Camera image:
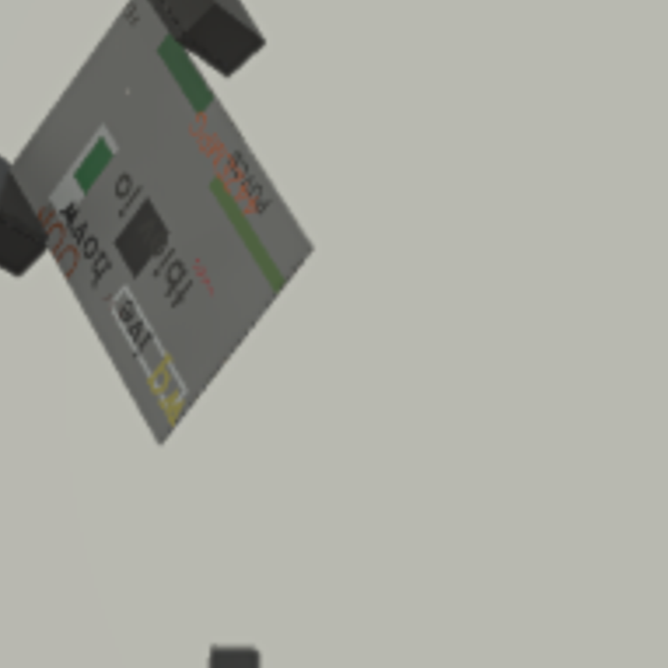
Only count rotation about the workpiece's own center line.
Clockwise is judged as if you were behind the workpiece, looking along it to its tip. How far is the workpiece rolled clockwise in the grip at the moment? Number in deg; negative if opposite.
+14
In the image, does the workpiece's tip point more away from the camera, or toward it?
Toward
